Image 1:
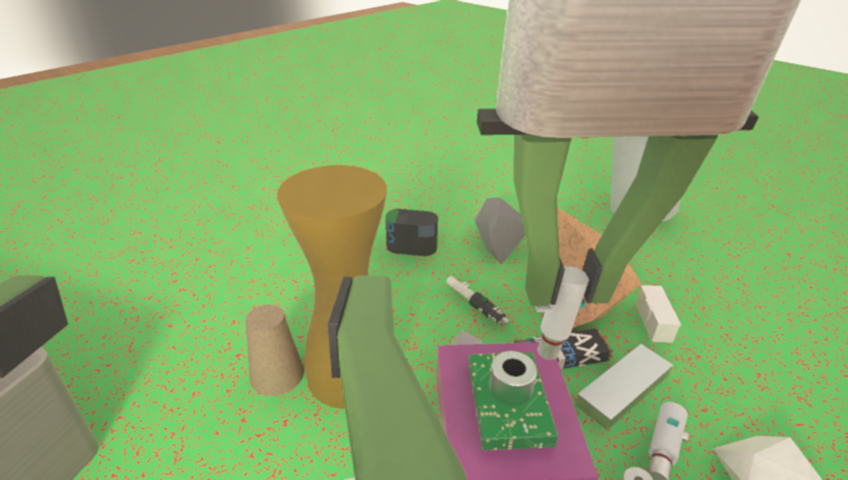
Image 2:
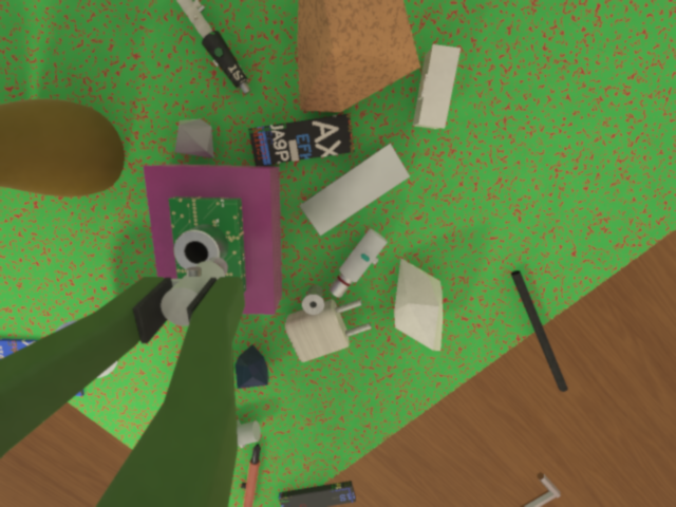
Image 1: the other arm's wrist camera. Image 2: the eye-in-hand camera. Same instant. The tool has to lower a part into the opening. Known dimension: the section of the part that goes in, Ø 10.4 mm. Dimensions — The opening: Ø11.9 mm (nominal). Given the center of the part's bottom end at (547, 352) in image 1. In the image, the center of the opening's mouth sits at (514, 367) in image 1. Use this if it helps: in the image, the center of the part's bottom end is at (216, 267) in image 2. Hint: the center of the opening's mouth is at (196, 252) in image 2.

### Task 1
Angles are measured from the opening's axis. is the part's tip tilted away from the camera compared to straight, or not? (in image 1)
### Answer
no

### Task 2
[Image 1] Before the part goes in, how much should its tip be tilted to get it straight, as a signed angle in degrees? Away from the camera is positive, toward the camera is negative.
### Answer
+4°

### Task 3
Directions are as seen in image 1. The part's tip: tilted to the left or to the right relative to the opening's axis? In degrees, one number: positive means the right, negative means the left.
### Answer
-5

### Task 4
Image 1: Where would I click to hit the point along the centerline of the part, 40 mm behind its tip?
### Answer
(568, 289)

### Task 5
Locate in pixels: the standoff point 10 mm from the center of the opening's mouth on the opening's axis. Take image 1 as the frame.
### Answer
(516, 353)

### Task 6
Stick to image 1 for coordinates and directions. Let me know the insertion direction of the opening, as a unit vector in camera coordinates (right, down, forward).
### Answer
[-0.02, 0.82, 0.57]

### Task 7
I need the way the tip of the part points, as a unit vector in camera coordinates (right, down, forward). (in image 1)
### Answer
[-0.11, 0.84, 0.53]

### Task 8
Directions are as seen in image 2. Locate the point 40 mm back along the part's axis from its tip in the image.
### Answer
(190, 298)

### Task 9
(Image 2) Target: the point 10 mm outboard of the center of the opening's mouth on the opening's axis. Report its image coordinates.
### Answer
(188, 258)

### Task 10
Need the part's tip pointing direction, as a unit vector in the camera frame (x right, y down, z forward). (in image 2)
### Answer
[-0.10, -0.25, 0.96]

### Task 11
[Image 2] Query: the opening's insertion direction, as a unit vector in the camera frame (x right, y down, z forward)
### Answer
[0.00, -0.28, 0.96]

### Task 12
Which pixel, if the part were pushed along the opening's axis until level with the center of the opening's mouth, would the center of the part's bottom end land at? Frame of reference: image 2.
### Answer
(225, 258)

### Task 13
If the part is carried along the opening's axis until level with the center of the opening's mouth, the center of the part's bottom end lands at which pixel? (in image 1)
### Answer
(543, 370)
